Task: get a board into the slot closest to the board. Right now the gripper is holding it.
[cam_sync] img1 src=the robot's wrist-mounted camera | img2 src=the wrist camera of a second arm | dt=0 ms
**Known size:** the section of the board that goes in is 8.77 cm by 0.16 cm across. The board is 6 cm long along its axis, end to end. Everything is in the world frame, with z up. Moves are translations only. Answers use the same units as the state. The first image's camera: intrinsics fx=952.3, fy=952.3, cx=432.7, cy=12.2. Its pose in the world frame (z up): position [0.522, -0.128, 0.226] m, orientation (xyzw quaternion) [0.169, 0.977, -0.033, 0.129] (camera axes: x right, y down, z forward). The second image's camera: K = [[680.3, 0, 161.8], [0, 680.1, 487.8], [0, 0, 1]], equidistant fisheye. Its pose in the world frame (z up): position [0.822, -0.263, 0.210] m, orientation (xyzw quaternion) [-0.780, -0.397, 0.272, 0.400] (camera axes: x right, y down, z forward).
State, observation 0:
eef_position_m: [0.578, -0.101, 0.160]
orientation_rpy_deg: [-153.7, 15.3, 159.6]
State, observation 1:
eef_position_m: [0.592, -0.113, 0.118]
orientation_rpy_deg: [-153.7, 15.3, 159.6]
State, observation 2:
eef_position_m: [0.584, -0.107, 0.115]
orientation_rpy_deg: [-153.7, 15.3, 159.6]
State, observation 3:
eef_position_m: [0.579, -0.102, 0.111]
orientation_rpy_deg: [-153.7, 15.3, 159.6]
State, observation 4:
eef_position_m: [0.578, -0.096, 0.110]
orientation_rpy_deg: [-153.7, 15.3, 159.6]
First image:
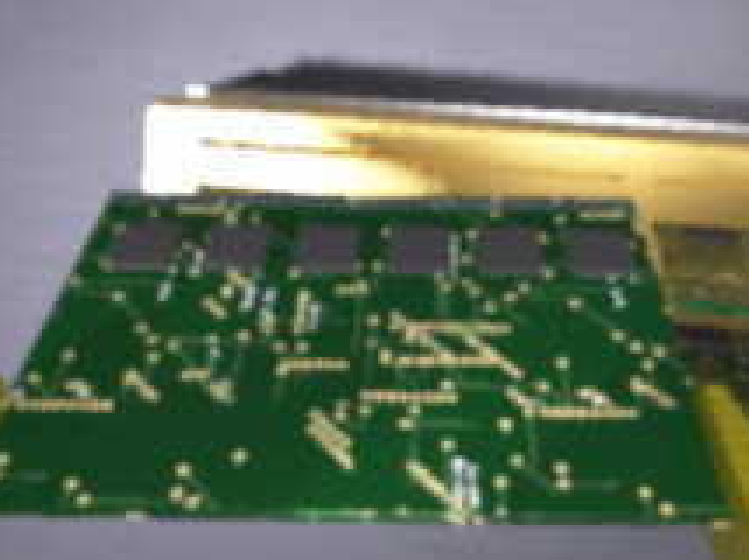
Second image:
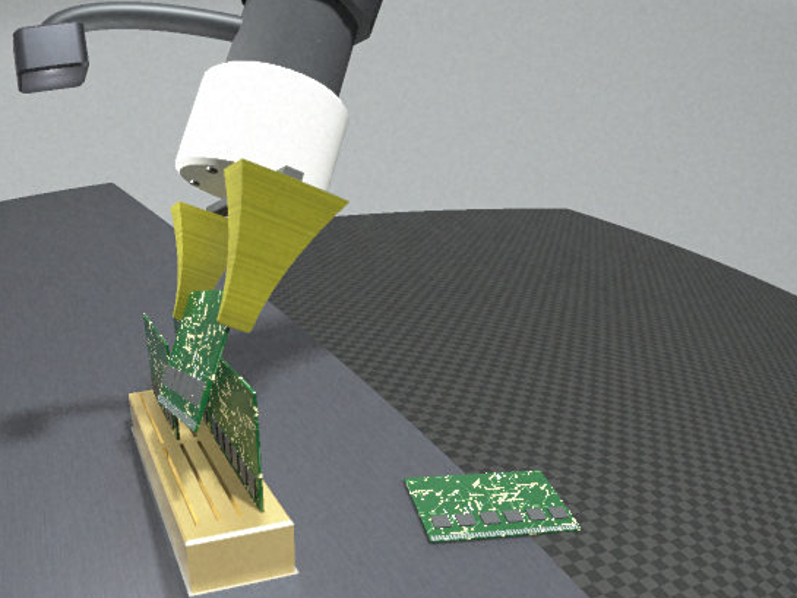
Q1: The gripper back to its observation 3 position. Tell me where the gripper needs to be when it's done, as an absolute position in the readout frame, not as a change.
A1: [0.579, -0.102, 0.111]
